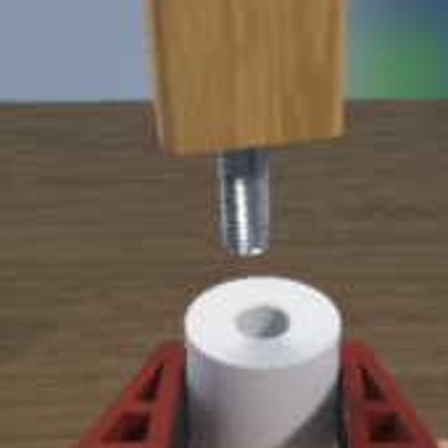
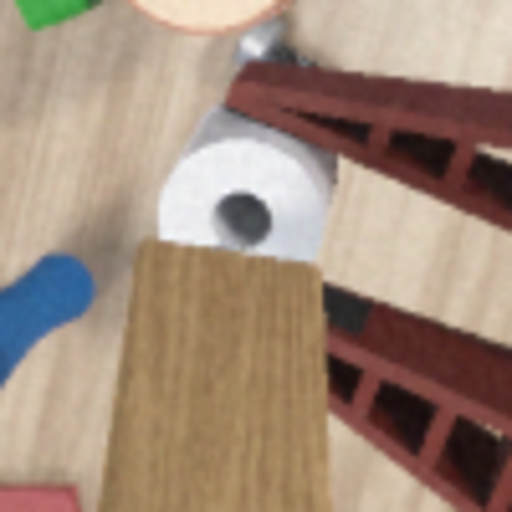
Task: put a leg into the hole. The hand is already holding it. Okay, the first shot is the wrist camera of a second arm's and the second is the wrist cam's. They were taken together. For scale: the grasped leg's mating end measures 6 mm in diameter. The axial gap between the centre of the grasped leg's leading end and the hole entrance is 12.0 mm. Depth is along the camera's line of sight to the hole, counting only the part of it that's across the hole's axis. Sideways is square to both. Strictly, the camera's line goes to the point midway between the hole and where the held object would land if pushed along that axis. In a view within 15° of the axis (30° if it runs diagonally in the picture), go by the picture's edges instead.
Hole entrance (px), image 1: [262, 320]
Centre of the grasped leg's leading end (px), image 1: [246, 242]
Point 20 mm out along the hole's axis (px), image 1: [263, 189]
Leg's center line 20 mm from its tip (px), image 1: [241, 109]
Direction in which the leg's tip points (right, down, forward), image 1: [0.01, 0.83, 0.56]
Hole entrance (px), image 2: [240, 221]
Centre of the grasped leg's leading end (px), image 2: [221, 265]
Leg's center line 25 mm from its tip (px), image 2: [216, 348]
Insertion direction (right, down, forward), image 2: [0.10, -0.34, 0.93]
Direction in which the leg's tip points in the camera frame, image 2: [0.01, -0.40, 0.92]
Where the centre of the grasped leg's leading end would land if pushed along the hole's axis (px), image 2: [232, 236]
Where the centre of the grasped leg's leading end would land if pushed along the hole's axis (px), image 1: [246, 319]
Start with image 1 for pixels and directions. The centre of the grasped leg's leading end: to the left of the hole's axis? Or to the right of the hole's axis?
Left
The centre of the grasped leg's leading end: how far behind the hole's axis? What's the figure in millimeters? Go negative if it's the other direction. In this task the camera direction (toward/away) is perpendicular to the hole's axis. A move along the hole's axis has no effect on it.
+0.3
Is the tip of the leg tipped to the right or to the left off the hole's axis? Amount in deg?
1° right
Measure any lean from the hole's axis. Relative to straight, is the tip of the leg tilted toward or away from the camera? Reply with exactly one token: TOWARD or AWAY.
AWAY
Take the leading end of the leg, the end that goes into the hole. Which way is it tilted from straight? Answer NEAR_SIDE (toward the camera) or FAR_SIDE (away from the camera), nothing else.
FAR_SIDE
